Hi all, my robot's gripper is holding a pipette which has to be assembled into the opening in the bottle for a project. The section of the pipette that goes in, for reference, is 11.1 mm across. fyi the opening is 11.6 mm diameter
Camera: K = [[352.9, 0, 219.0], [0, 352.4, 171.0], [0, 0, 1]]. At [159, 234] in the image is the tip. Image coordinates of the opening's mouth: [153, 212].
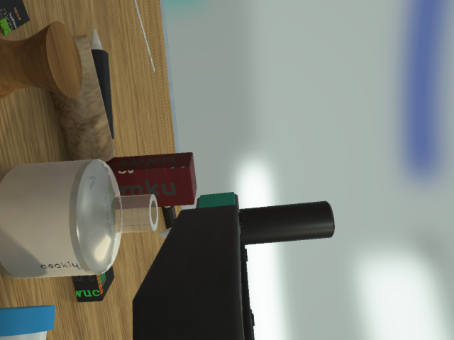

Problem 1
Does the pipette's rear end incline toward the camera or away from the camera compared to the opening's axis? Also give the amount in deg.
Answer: toward, 1°
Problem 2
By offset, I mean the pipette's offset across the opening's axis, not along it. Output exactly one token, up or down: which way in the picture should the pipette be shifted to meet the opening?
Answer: up
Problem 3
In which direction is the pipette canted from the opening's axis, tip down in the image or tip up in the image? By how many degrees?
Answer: down, 2°
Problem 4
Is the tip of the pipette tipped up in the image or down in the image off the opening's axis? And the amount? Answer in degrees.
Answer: down, 2°
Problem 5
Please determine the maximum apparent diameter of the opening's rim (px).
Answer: 24 px
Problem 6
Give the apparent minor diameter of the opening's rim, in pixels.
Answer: 6 px
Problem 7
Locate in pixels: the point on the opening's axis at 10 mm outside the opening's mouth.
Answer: [174, 211]
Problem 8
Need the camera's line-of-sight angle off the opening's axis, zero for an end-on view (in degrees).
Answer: 76°
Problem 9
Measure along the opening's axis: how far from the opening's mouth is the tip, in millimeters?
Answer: 1.5 mm
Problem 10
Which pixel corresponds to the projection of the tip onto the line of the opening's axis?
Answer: [156, 212]
